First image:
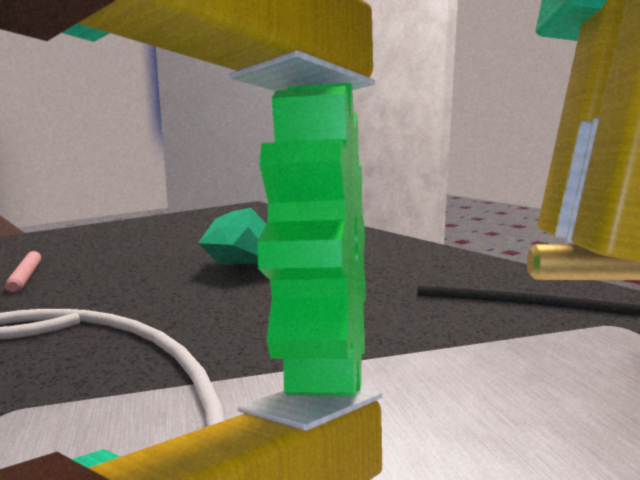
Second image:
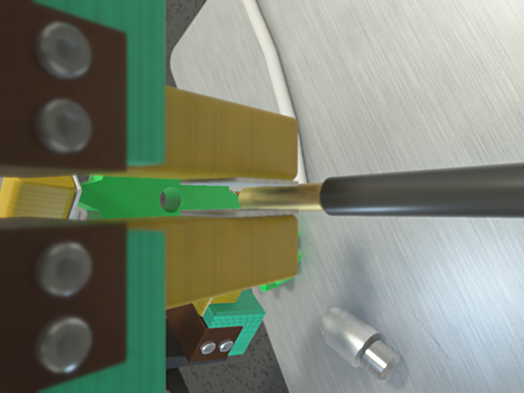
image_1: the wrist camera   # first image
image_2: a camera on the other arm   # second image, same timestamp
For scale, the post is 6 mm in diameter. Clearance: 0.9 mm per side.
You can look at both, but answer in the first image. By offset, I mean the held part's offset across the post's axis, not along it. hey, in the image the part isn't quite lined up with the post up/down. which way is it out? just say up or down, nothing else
up
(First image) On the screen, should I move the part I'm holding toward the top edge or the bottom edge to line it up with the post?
bottom
